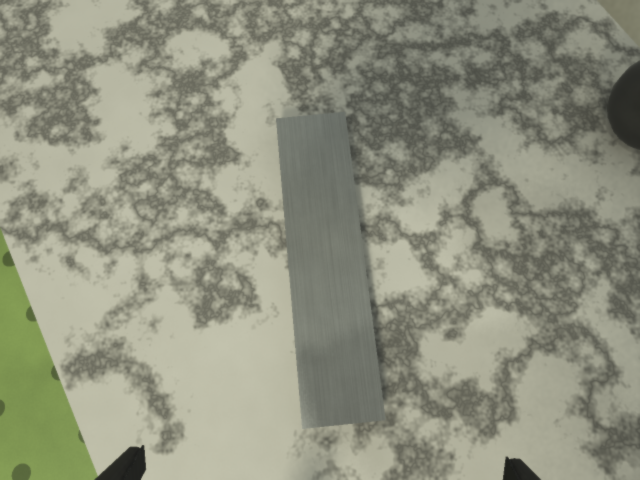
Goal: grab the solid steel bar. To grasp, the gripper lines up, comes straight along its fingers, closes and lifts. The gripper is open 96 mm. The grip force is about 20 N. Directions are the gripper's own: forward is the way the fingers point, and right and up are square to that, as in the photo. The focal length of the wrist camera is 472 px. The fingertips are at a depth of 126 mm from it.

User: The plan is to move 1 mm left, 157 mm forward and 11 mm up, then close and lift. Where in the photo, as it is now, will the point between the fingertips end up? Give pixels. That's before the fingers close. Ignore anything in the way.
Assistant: (326, 260)

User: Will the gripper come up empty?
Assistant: No

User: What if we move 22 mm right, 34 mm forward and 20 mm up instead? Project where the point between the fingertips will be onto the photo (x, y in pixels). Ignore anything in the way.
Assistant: (393, 340)

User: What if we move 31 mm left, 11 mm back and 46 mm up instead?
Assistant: (186, 315)

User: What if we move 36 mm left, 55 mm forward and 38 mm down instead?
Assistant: (234, 446)

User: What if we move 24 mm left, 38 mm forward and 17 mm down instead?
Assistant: (257, 428)

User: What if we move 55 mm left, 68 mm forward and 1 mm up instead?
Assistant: (190, 340)
